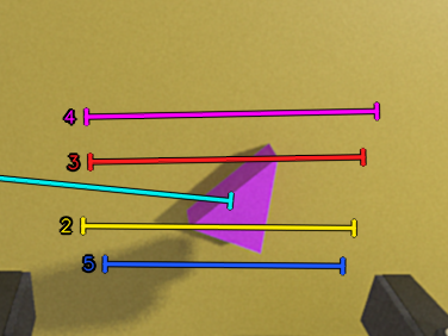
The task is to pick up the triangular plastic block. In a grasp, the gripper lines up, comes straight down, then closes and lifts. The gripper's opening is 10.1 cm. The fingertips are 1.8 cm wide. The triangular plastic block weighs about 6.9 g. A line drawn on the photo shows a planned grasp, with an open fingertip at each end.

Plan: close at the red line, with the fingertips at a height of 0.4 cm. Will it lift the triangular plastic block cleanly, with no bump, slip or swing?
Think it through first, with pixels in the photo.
Open fingertips: (90, 161) and (363, 157)
Way in: clear.
The fingers overlap it by 0.9 cm from their tips.
Width at the pads: 1.1 cm
Once gripped, the pads press on it about 20° from head-on.
Weight: about 6.9 g
Center of mass: (238, 206), 1.7 cm horizontally from the middle of where it's gripped
The pads can hold that.
Answer: Yes.
